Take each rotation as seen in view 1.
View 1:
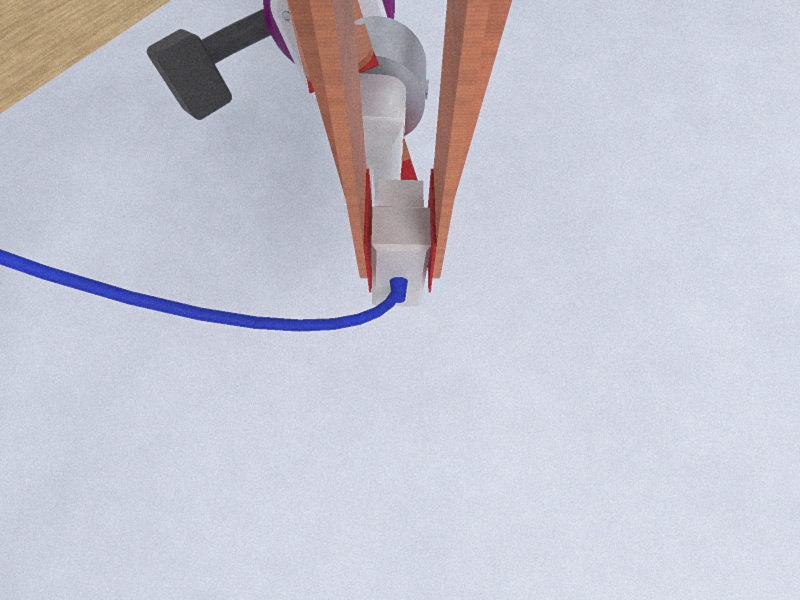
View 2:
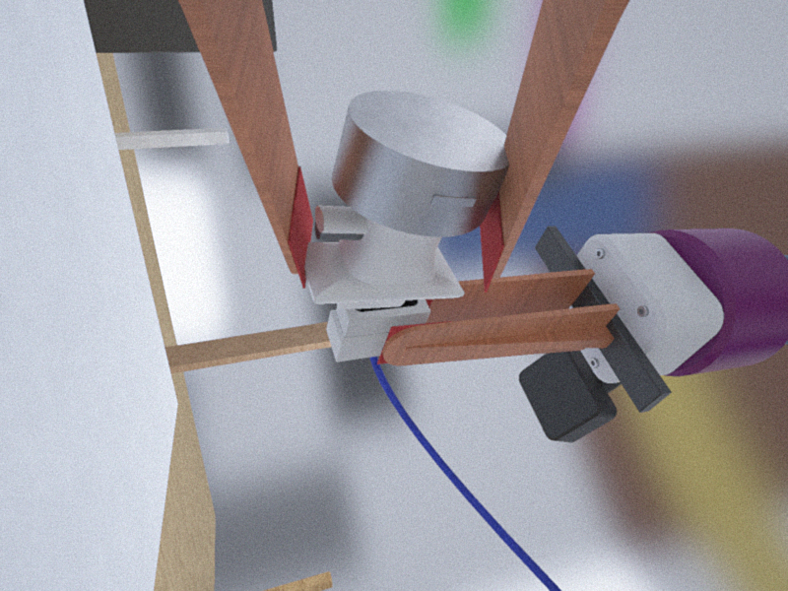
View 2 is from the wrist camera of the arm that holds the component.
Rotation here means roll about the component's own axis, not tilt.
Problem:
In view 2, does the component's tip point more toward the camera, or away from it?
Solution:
Away
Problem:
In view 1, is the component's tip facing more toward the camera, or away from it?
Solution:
Toward
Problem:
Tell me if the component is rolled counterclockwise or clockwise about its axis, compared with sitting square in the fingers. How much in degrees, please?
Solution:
Clockwise, 21°
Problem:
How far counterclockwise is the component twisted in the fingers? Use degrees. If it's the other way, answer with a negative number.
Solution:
-21
